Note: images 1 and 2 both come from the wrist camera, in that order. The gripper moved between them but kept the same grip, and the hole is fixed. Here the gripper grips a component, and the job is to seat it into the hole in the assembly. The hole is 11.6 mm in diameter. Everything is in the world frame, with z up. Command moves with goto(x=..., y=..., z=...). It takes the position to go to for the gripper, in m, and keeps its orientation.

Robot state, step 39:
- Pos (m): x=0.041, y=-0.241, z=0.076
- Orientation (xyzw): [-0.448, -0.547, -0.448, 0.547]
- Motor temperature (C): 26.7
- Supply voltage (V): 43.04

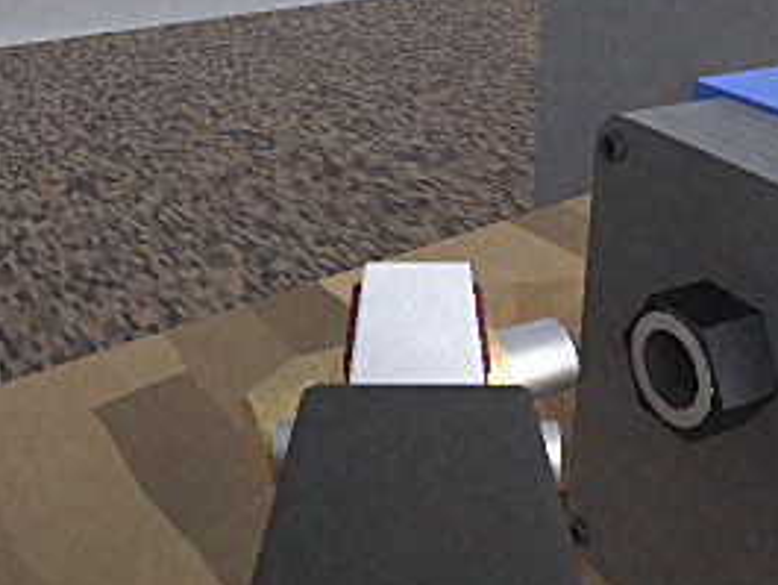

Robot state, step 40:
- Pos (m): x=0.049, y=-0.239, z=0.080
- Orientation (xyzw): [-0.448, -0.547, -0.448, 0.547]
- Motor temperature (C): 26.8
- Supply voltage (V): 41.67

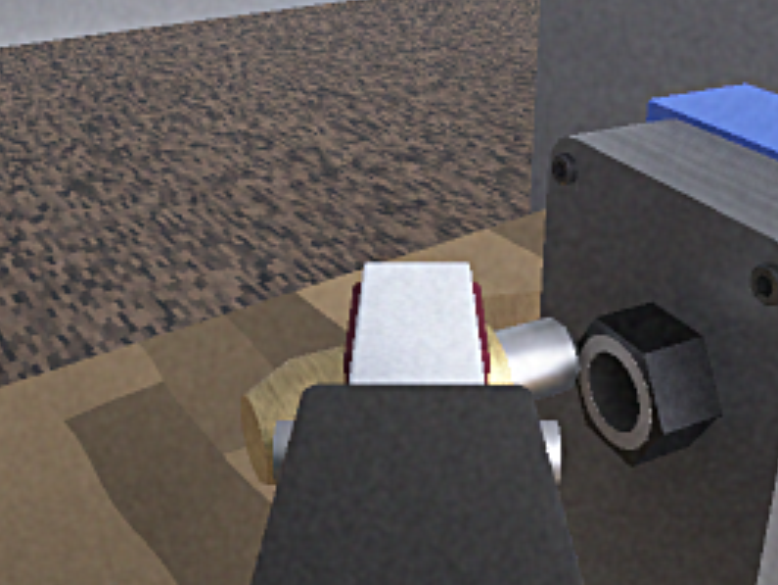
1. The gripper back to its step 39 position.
goto(x=0.041, y=-0.241, z=0.076)
